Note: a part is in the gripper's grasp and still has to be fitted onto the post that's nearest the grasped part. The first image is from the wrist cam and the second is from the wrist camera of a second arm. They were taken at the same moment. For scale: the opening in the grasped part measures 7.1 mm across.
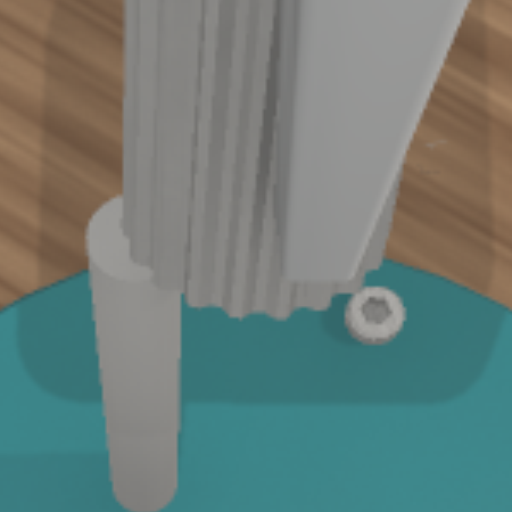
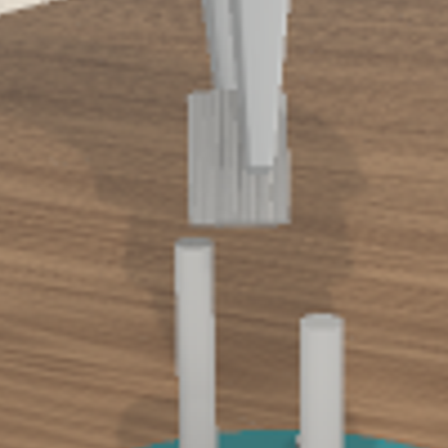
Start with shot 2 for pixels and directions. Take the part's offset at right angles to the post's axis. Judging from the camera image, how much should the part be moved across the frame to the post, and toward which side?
8.2 mm toward the left
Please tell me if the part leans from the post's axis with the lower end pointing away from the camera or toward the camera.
Toward
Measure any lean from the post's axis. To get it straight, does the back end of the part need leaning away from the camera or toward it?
Toward the camera
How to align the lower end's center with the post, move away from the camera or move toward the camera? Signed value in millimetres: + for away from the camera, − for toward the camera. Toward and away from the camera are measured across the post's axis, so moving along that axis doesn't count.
+0.4
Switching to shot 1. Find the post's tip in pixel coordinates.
(134, 237)
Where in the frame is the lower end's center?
(254, 226)
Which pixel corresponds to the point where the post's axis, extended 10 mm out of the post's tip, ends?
(131, 156)
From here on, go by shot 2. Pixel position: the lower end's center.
(239, 224)
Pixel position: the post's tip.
(193, 242)
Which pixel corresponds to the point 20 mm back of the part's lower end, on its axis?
(236, 112)
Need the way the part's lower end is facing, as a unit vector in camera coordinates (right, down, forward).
[0.02, 1.00, -0.08]
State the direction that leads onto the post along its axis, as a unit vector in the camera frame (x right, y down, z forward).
[0.01, 0.96, 0.28]
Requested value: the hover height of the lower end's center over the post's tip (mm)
3.3 mm
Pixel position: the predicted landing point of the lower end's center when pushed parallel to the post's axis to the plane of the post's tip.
(239, 242)
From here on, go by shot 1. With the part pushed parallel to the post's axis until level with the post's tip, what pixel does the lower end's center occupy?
(251, 251)
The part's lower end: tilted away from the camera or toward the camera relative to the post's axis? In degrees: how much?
Toward, 20.8°
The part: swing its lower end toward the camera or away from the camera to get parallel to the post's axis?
Away
